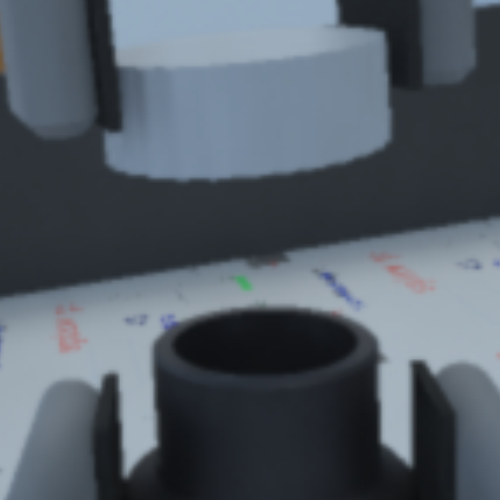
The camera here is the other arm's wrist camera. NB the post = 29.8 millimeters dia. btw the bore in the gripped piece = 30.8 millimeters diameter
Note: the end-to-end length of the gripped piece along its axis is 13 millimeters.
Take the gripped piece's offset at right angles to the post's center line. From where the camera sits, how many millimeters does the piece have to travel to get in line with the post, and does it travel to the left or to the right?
1 mm, to the right
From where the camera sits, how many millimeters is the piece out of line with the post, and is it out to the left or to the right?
1 mm, to the left
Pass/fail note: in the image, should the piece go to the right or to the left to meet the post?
To the right
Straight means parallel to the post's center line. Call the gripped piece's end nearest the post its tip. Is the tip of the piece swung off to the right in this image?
Yes.
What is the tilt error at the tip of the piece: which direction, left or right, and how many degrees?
Right, 3°
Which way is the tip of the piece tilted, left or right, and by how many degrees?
Right, 3 degrees
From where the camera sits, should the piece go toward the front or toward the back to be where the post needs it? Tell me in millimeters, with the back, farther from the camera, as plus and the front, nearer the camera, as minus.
-4 mm
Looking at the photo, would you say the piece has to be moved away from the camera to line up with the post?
No
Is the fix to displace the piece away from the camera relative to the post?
No
